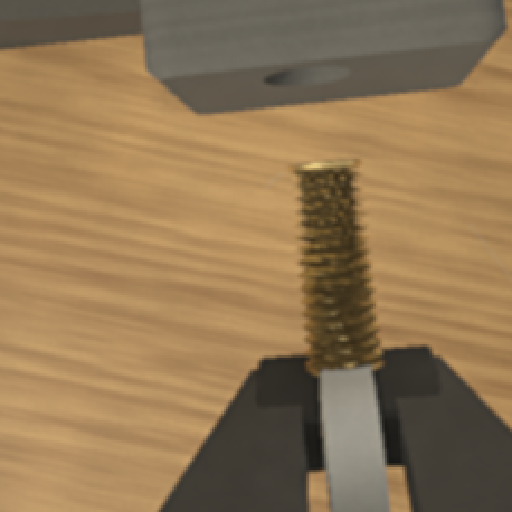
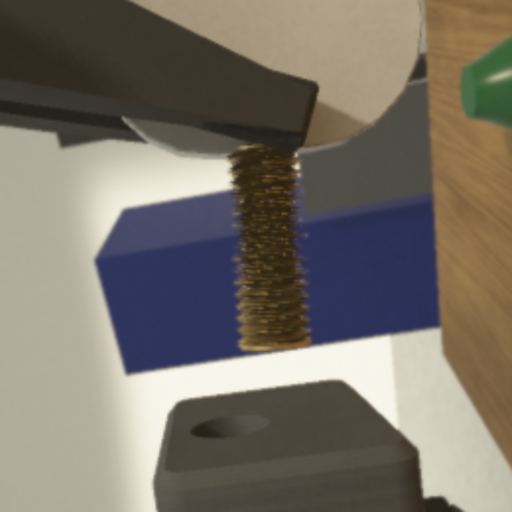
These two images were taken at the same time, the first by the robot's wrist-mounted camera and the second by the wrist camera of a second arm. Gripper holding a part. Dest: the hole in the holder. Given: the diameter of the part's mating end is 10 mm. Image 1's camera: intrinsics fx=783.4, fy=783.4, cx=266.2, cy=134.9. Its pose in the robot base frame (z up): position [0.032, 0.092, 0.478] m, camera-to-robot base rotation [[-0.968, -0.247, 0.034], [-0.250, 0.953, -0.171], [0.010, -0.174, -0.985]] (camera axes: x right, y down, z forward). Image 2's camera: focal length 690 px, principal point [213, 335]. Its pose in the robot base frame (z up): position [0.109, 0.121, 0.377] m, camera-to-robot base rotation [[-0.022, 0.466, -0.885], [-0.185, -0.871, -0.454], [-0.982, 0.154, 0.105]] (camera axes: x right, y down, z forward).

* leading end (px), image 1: [324, 162]
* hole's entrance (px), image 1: [307, 76]
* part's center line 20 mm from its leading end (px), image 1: [340, 320]
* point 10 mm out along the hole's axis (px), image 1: [315, 158]
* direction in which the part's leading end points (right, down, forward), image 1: [-0.09, -0.99, 0.08]
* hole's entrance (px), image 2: [229, 426]
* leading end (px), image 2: [275, 345]
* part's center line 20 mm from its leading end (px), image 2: [265, 194]
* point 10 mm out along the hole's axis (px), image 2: [220, 353]
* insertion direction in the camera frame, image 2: [0.13, 0.98, 0.13]
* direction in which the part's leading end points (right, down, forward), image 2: [0.08, 0.99, 0.13]
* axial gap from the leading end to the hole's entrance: 0.99 cm
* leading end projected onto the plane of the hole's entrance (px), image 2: [284, 416]
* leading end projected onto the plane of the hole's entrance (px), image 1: [316, 87]
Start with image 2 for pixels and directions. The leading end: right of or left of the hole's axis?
right
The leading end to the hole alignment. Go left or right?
left
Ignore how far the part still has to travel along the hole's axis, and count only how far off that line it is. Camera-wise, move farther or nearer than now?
Nearer
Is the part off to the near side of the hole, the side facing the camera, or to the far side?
far
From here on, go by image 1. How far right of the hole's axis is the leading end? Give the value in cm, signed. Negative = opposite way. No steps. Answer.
0.10
